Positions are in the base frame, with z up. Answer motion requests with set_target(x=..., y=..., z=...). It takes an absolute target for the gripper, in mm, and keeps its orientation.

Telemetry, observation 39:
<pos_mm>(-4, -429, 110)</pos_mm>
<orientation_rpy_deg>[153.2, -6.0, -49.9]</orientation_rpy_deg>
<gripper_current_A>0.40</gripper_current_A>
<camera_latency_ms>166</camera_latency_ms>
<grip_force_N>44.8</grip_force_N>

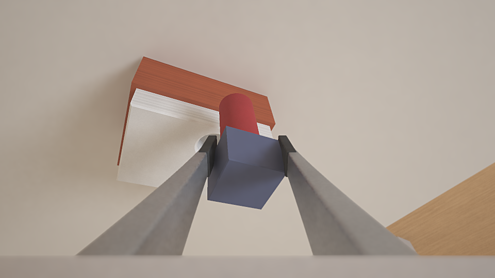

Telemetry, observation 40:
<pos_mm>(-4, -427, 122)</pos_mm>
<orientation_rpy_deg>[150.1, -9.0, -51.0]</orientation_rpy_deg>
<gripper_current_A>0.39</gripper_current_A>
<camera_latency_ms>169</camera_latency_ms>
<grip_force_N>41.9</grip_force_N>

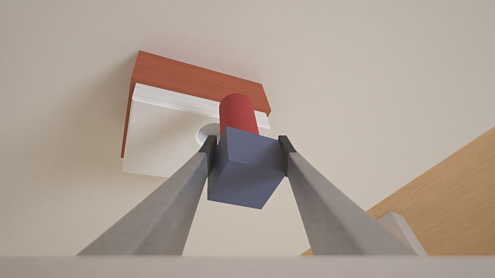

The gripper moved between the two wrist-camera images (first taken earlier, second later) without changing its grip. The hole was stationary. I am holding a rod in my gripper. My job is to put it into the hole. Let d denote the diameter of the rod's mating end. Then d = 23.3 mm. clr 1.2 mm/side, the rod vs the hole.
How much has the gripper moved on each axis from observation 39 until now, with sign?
(0, 2, 12)
